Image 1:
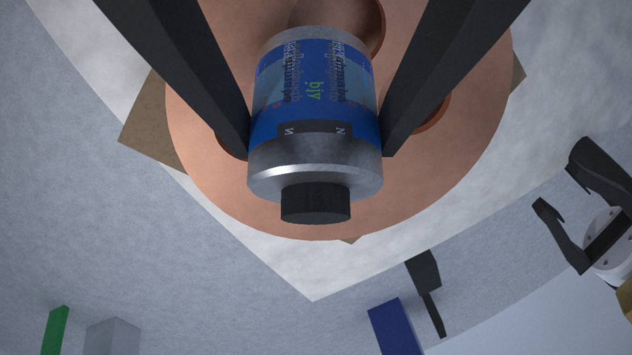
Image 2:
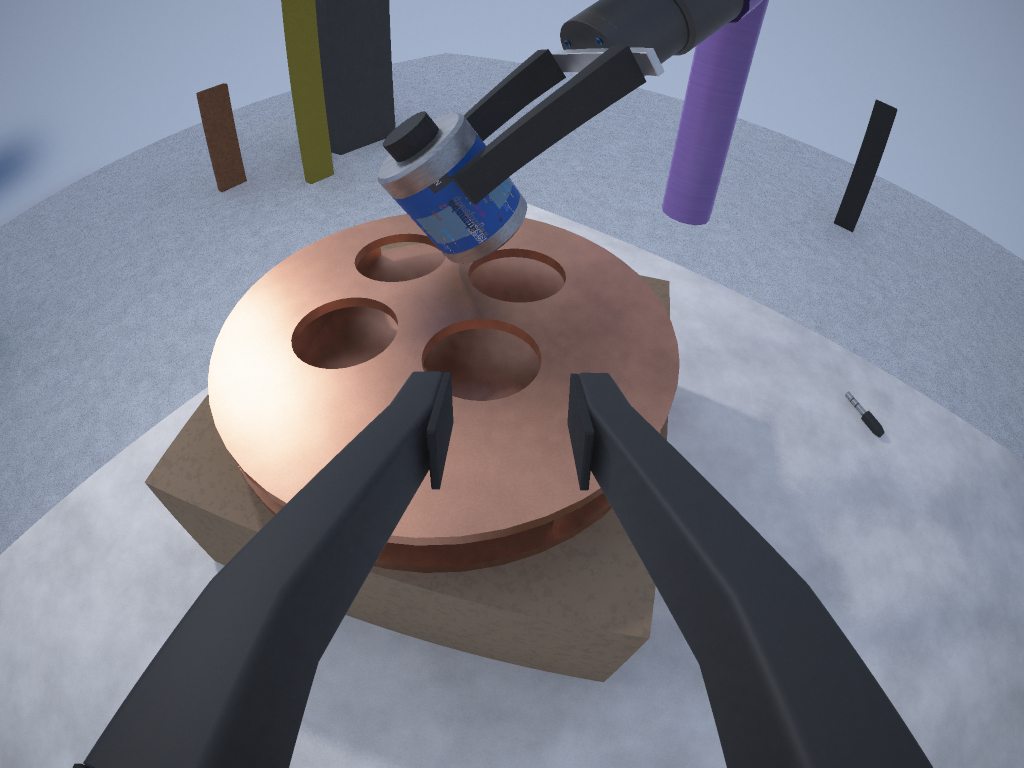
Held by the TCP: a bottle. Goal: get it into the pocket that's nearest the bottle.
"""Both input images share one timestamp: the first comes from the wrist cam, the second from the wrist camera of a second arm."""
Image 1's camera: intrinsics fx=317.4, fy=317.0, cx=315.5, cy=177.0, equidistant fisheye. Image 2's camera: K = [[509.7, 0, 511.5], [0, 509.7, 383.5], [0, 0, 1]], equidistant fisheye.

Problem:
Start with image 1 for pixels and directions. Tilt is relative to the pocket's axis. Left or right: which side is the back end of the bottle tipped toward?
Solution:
Left
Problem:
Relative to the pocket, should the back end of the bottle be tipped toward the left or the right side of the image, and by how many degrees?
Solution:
Toward the right side, 10 degrees
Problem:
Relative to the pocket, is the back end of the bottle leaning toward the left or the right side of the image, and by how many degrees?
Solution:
Toward the left side, 10 degrees
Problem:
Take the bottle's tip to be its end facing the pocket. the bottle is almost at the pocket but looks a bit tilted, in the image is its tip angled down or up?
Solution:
its tip is angled up.
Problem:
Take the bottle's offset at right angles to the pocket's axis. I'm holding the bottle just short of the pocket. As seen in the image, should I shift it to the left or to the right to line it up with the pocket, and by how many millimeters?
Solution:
To the right, 19.6 mm
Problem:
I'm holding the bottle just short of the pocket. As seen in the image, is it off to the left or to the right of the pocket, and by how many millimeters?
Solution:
To the left, 19.6 mm
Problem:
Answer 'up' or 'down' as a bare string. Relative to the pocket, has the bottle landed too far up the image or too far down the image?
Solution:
down
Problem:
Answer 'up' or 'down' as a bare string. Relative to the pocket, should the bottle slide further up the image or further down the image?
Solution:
up
